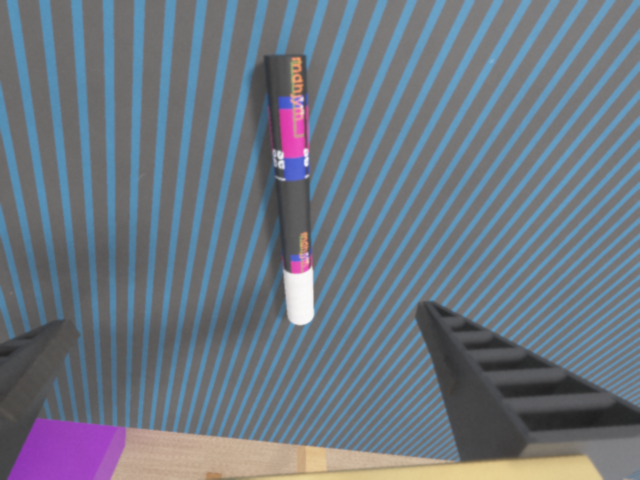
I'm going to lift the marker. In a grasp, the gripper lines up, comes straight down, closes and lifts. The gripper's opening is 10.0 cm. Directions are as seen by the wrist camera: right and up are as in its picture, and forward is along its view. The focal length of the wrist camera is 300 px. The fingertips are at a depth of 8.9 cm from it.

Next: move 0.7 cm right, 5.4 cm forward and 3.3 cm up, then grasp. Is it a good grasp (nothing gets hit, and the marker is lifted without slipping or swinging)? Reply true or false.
false
